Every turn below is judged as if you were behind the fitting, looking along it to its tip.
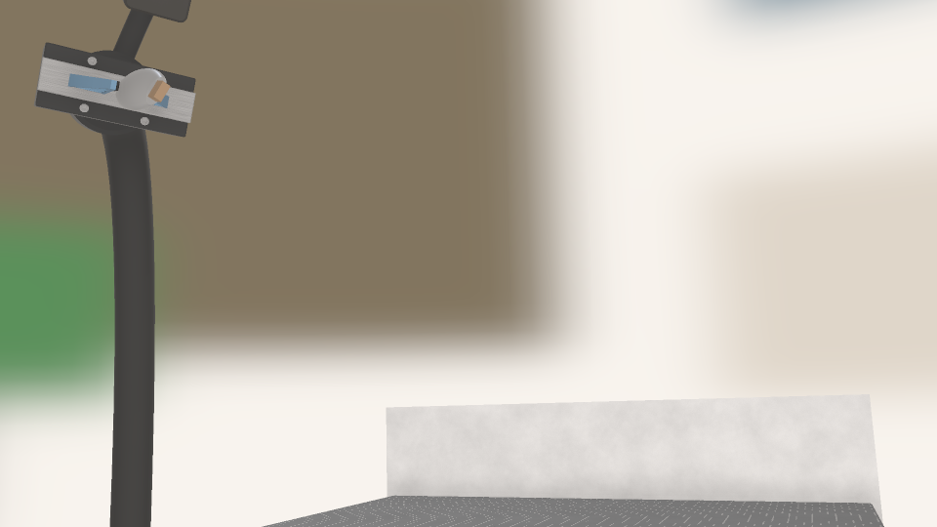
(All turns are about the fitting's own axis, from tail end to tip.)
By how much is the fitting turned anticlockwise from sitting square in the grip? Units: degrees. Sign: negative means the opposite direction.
21
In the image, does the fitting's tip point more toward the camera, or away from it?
toward
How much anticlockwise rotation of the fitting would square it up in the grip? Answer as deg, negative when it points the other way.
-21
